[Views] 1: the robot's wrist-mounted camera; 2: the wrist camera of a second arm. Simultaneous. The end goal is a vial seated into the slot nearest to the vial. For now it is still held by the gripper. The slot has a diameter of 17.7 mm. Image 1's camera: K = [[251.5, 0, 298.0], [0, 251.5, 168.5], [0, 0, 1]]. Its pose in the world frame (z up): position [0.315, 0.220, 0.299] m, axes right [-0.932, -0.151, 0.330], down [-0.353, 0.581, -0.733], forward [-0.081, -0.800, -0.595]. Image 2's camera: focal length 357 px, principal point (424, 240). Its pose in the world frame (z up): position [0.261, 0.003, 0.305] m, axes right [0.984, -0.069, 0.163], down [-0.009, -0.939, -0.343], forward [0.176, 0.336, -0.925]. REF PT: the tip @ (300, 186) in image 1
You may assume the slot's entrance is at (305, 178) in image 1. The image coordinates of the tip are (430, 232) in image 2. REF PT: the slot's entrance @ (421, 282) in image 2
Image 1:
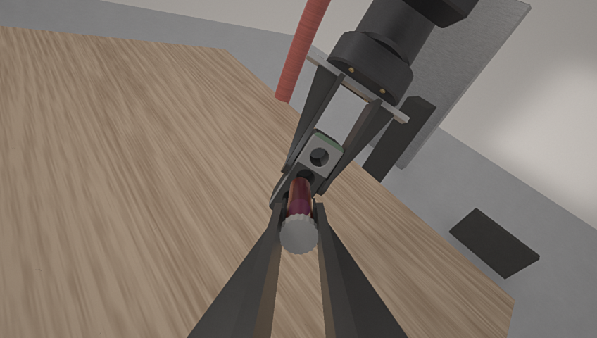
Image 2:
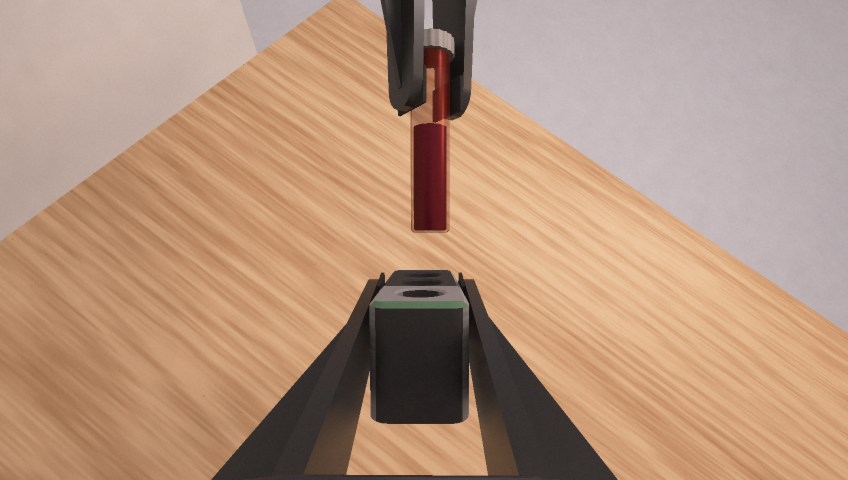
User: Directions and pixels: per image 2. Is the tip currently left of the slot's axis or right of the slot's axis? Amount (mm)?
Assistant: Right, 3.8 mm
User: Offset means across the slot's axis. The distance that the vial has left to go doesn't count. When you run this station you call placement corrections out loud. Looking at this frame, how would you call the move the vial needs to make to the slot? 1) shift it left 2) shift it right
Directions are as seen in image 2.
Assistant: 1
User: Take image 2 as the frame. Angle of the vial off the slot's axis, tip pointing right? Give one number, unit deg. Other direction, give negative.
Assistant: 0
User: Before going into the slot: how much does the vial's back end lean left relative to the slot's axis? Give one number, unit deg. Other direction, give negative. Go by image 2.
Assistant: 0
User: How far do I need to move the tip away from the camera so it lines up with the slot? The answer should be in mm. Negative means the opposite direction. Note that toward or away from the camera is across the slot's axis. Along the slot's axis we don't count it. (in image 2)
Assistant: -2.5
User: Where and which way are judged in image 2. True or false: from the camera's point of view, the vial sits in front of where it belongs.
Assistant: False
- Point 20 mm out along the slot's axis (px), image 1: (305, 185)
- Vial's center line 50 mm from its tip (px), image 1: (299, 211)
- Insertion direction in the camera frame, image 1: [0.01, -0.26, 0.97]
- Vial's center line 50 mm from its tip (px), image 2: (429, 117)
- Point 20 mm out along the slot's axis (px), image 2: (421, 236)
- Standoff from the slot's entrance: 21.6 mm
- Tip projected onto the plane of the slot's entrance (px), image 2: (430, 281)
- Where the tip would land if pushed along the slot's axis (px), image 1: (300, 178)
